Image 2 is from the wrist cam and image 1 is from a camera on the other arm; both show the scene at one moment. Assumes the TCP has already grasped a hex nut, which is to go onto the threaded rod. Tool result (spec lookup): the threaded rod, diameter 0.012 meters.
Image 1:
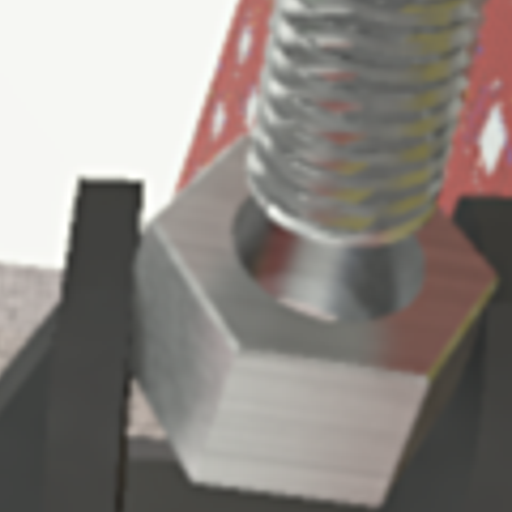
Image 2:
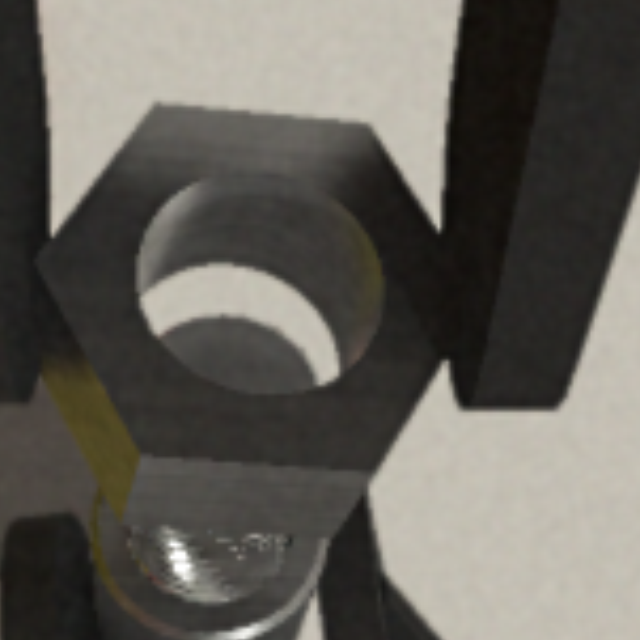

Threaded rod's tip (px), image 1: (342, 183)
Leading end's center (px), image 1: (329, 246)
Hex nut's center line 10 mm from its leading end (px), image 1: (287, 366)
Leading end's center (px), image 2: (228, 365)
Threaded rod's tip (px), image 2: (224, 402)
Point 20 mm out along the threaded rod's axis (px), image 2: (245, 232)
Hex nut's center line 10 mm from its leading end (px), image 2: (260, 281)
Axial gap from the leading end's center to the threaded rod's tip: 5.0 mm
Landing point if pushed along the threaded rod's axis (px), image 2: (224, 401)
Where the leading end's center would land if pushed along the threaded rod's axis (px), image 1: (343, 182)
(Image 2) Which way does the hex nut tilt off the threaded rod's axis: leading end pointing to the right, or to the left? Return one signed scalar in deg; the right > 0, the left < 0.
-6
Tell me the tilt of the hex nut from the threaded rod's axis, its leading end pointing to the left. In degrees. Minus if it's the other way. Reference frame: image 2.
6
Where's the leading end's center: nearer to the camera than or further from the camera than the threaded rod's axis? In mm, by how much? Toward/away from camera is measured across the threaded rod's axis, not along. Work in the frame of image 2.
0.1 mm further
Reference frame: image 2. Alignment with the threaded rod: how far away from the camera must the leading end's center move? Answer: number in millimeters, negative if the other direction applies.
-0.1
